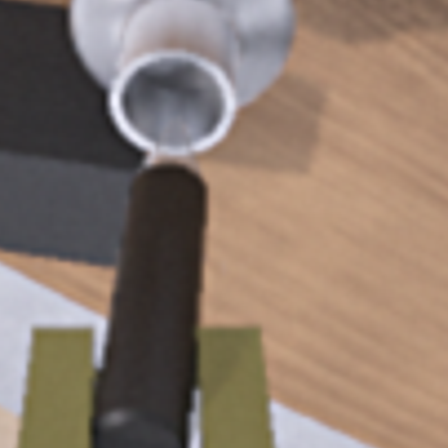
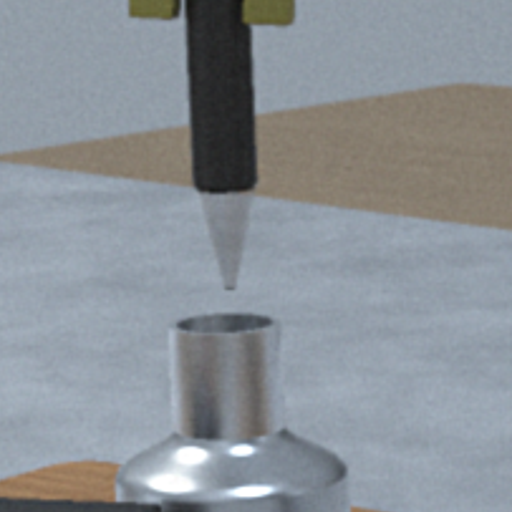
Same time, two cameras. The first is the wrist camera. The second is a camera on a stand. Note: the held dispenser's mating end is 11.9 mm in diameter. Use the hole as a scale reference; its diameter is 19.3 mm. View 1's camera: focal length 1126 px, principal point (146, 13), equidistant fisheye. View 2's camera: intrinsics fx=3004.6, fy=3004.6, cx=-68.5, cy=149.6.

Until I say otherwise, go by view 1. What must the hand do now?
It's lined up and straight, so slide it straight in.
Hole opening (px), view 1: (172, 103)
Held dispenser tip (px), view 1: (177, 122)
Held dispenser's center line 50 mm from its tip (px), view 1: (154, 318)
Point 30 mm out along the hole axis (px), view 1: (159, 204)
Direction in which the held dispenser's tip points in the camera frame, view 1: [0.09, -0.46, 0.88]
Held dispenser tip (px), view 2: (229, 288)
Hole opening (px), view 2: (224, 323)
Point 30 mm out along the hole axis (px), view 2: (217, 174)
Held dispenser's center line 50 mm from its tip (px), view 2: (218, 38)
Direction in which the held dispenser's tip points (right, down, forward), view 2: [0.06, 0.99, 0.13]
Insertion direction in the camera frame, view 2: [0.06, 0.99, 0.13]
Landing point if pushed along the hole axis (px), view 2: (231, 322)
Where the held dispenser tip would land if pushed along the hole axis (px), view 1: (180, 102)
